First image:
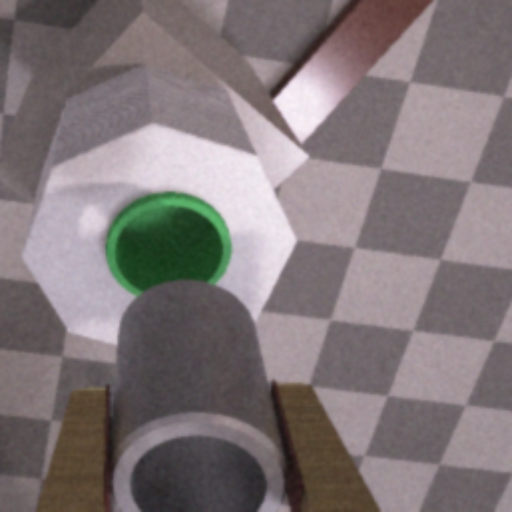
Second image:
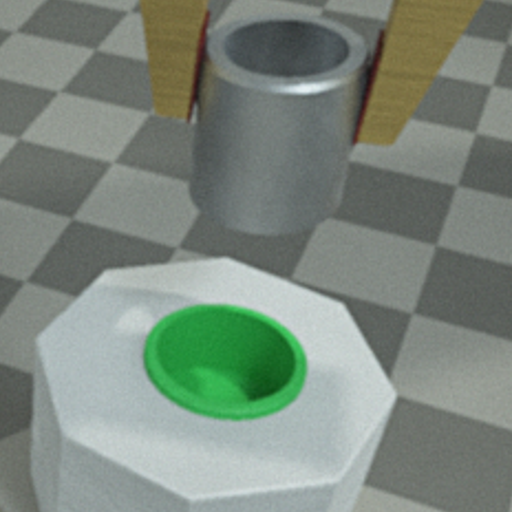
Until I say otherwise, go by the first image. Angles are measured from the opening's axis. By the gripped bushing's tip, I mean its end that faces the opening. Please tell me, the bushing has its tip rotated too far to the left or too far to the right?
Too far to the right.
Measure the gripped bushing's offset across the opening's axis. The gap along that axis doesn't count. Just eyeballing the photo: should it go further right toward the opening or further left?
It should go further left.
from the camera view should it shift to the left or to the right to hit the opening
to the left
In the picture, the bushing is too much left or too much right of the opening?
Too much right
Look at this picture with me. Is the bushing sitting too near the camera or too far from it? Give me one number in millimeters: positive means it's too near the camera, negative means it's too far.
+7.1 mm
